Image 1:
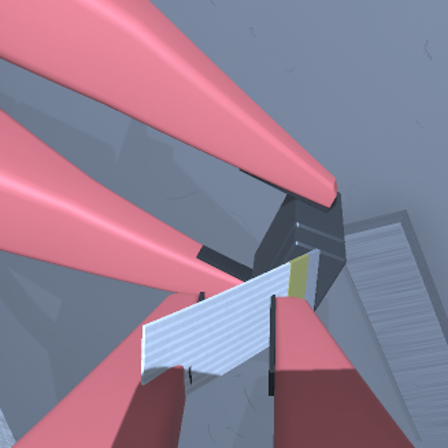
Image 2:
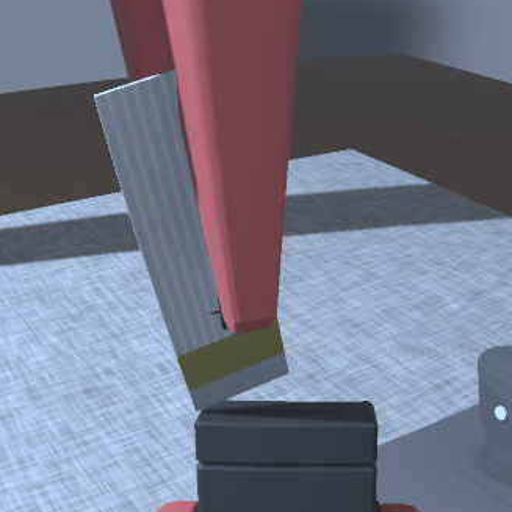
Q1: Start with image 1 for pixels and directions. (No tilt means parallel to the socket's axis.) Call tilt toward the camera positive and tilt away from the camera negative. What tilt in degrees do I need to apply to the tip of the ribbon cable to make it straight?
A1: +22°
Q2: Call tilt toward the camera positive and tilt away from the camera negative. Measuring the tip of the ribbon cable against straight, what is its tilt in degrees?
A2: -22°
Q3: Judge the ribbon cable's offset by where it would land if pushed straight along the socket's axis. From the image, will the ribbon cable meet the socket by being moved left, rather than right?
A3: Yes
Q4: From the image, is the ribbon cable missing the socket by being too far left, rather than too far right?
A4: No
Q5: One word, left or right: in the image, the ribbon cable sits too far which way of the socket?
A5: right
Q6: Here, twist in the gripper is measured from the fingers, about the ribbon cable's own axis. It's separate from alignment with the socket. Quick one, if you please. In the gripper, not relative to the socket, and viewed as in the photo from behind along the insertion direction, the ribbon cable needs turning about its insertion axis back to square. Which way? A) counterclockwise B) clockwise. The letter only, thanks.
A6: A
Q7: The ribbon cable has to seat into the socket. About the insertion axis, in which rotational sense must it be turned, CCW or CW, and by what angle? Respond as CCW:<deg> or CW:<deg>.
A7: CW:24
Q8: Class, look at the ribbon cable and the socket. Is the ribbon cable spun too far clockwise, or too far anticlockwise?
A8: anticlockwise
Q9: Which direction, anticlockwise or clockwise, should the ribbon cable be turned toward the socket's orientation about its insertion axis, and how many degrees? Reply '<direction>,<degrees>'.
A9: clockwise,24
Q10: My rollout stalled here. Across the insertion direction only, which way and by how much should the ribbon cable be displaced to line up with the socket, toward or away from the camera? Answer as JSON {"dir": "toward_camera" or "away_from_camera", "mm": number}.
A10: {"dir": "away_from_camera", "mm": 5}
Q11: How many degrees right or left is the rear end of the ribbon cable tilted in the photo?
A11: 27° left.
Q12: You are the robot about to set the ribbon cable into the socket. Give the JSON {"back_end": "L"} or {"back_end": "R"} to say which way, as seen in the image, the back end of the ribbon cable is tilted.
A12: {"back_end": "L"}
